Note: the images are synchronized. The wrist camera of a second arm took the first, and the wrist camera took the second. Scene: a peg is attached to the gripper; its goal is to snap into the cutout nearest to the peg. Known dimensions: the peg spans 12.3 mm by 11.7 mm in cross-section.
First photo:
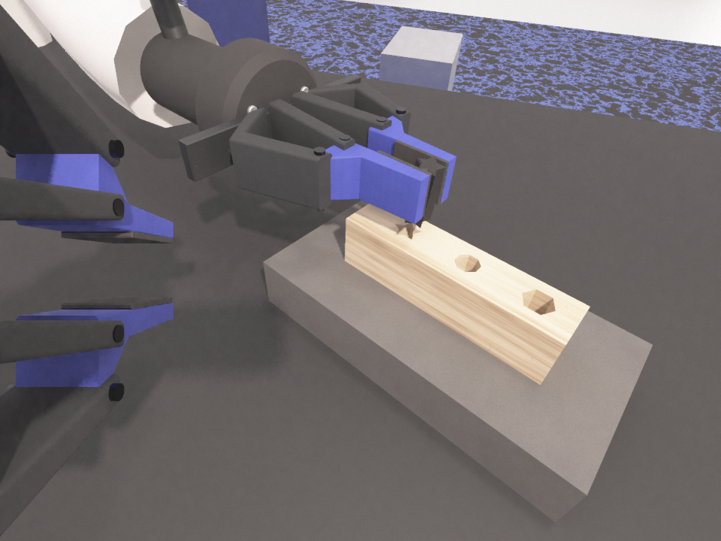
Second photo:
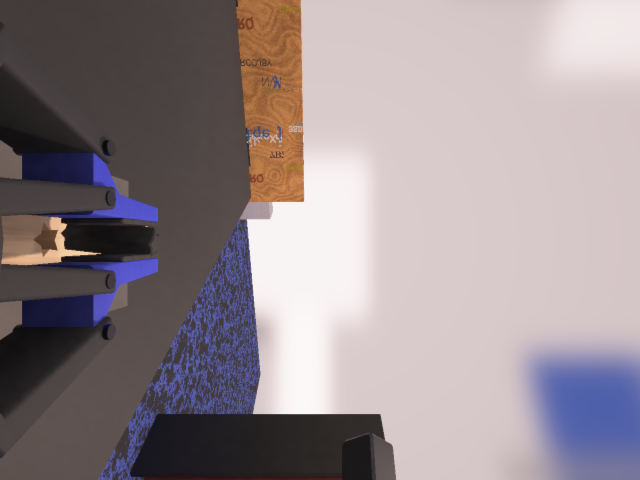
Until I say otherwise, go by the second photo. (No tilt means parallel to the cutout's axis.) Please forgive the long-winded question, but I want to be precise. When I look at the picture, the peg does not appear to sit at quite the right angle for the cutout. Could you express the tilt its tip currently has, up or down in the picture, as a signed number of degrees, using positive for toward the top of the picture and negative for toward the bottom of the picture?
+8°

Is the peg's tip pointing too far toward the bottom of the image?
No

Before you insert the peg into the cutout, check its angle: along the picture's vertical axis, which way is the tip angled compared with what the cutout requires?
Up

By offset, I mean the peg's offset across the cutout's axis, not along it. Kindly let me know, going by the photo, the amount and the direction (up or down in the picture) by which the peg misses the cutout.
Up, 2.6 mm

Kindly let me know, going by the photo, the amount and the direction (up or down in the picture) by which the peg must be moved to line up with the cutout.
Down, 2.6 mm

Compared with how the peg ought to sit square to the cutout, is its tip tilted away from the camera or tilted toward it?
Toward it

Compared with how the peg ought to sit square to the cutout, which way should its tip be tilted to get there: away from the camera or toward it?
Away from the camera

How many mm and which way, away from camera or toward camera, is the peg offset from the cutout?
2.2 mm away from the camera.

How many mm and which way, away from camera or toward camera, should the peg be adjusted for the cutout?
2.2 mm toward the camera.

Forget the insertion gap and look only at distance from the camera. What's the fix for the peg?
Move it toward the camera.
